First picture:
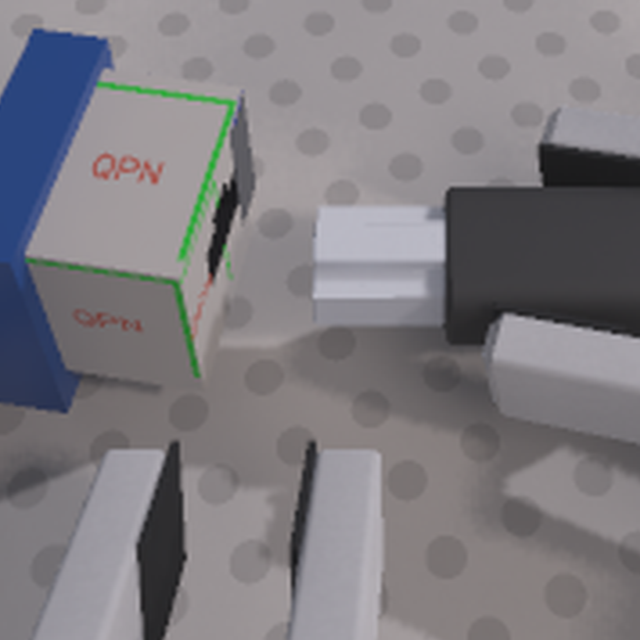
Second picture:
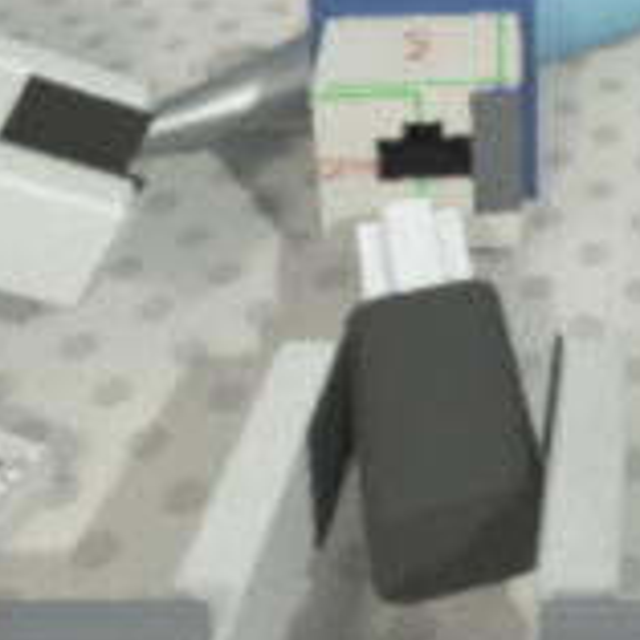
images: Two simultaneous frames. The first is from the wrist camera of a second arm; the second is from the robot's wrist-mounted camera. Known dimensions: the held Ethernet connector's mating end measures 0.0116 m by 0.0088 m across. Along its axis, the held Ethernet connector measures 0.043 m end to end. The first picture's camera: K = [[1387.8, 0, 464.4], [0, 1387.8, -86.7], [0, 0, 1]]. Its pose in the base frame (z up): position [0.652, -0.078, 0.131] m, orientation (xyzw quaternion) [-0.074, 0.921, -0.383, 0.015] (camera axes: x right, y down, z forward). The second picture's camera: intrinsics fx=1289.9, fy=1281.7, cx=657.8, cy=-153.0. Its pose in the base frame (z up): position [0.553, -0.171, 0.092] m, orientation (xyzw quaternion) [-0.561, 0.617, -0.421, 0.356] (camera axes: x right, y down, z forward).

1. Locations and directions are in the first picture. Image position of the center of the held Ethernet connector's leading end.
(315, 265)
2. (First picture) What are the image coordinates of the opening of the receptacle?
(223, 226)
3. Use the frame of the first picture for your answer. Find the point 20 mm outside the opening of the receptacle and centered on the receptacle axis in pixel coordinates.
(394, 252)
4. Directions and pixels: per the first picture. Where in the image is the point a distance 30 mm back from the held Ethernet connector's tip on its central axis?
(574, 264)
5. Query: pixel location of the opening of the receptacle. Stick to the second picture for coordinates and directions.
(424, 158)
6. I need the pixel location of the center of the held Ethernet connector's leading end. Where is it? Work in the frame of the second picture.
(409, 237)
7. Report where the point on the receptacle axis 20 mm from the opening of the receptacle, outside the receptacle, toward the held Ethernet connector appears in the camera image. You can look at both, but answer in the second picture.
(415, 267)
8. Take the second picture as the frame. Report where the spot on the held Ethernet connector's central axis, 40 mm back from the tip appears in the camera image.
(458, 521)
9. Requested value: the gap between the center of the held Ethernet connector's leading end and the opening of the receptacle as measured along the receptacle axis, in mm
11 mm
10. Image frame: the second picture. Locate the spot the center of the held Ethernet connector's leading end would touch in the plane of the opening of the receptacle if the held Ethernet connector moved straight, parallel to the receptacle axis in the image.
(414, 179)
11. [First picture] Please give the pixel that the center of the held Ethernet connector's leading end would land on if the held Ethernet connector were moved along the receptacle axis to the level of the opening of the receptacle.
(222, 251)
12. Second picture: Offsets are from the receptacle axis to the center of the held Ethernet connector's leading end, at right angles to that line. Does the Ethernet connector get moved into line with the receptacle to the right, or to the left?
right
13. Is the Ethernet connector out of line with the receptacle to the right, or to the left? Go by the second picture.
left
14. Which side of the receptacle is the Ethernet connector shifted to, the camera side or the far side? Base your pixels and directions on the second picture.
The far side, 3 mm.
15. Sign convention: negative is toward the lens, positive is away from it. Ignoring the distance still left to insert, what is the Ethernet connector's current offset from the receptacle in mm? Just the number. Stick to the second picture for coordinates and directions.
3
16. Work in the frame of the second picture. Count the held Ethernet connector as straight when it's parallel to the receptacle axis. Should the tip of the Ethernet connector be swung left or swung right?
It should be swung right.
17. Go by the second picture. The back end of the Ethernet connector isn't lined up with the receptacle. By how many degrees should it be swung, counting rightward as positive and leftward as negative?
-10°
